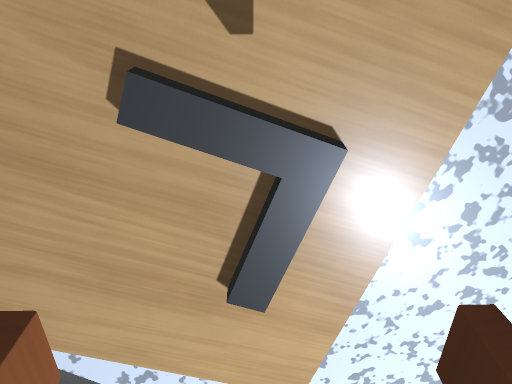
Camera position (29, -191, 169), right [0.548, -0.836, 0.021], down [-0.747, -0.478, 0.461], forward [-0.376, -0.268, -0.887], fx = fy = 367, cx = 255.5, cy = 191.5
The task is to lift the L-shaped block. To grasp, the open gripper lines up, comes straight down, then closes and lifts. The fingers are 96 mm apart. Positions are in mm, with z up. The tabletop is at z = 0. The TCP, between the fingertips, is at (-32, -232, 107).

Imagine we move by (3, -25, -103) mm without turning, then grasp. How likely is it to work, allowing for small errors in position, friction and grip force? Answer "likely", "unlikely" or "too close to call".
likely

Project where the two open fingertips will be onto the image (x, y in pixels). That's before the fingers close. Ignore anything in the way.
(198, 189) and (387, 188)
